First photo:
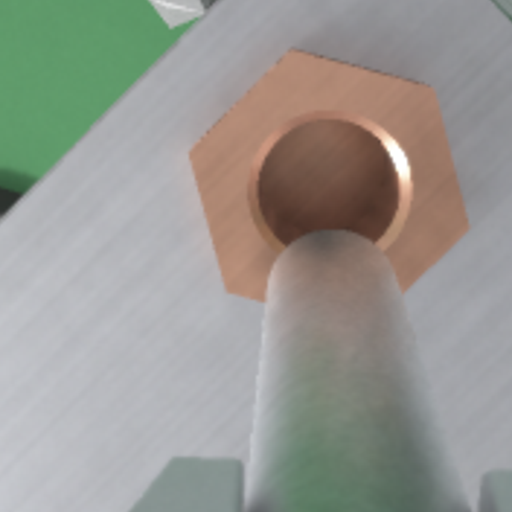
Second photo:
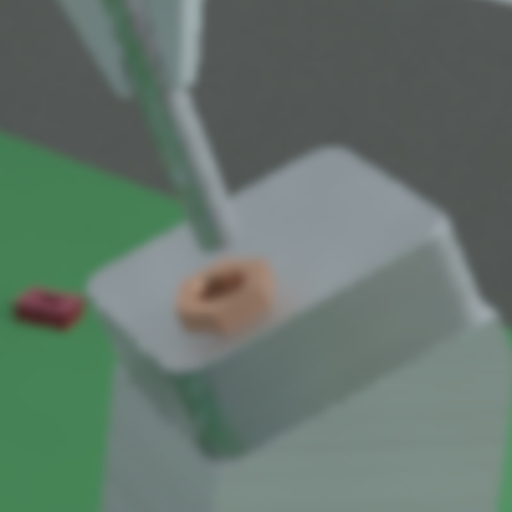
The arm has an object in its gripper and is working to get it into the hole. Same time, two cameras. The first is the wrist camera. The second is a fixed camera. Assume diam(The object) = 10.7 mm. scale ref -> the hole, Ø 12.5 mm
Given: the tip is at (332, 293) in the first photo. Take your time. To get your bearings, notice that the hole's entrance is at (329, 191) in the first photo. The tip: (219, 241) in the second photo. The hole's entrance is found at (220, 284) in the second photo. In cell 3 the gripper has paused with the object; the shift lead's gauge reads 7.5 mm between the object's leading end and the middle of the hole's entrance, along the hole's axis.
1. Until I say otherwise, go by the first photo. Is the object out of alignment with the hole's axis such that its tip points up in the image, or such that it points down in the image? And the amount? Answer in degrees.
Up, 2°
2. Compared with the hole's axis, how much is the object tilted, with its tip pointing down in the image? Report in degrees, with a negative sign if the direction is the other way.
-2
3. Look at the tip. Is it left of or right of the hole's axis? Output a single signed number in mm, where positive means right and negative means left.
-0.1
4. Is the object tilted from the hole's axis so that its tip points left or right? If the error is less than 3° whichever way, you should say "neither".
neither
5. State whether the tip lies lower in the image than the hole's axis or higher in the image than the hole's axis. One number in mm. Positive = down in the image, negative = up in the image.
+7.2
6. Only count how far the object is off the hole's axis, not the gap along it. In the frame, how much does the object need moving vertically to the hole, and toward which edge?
7.2 mm, toward the top edge
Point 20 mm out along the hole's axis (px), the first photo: (343, 233)
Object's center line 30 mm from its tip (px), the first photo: (347, 438)
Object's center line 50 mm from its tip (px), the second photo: (147, 57)
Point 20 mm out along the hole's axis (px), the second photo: (188, 214)
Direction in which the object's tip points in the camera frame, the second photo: [0.37, 0.86, 0.35]
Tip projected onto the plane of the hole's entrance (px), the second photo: (230, 267)
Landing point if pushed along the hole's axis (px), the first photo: (327, 273)
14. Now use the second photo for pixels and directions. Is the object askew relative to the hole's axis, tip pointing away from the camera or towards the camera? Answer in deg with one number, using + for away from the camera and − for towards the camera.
-1
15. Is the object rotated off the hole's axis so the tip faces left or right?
Left
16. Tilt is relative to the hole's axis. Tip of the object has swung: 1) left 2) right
1
